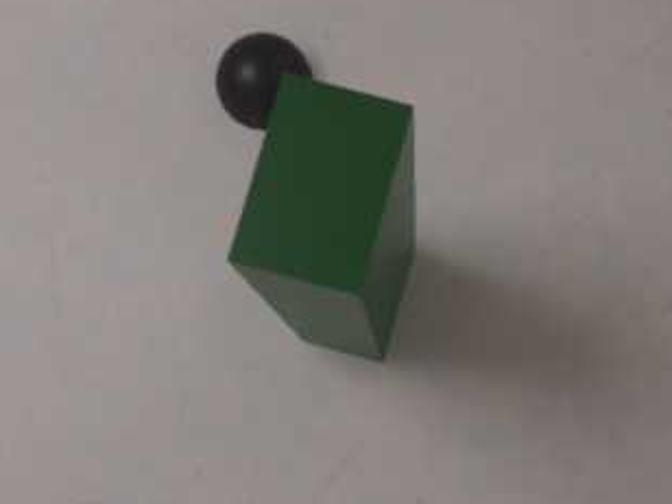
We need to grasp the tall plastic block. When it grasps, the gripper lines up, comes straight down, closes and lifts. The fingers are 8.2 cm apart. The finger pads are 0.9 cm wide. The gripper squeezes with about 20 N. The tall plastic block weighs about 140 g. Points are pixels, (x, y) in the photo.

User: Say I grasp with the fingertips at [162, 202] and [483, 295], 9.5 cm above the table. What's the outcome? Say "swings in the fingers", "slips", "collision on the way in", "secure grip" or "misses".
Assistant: secure grip
